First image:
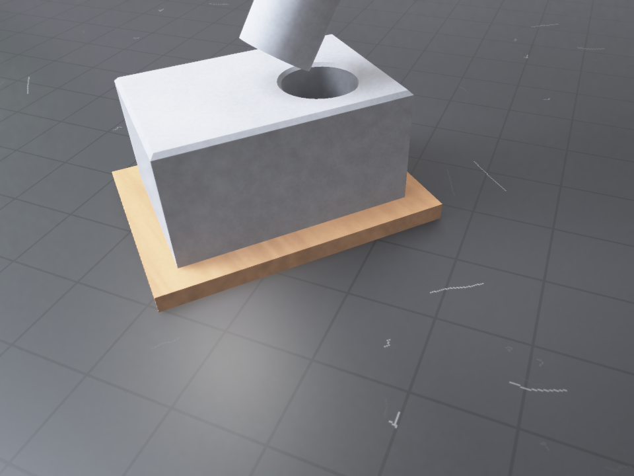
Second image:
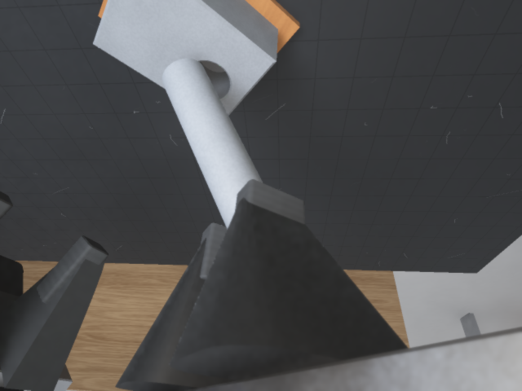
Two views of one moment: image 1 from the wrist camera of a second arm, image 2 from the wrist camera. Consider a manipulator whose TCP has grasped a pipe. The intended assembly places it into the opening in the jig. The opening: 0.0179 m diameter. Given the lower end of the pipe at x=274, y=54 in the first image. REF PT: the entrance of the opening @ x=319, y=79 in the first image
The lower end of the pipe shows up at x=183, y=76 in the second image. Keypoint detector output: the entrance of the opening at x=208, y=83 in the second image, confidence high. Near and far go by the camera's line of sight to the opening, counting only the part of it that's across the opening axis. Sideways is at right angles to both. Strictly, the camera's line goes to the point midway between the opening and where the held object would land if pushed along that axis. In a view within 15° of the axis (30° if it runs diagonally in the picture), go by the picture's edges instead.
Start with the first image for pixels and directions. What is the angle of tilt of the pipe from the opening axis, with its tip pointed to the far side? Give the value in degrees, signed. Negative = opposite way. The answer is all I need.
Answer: -19
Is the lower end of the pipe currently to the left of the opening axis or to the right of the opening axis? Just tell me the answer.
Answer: left
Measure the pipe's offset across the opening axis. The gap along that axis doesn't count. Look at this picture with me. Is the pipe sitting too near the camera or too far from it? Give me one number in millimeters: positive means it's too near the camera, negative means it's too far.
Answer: +3 mm
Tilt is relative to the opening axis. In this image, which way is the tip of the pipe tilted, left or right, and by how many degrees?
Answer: Left, 28 degrees
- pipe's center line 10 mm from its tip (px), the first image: x=294, y=8
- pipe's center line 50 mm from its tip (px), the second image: x=236, y=187
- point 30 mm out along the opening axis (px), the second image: x=194, y=131
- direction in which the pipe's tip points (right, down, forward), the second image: [-0.43, -0.84, 0.33]
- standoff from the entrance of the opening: 7 mm
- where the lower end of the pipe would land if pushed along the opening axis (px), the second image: x=187, y=66
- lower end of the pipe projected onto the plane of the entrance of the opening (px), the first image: x=277, y=86
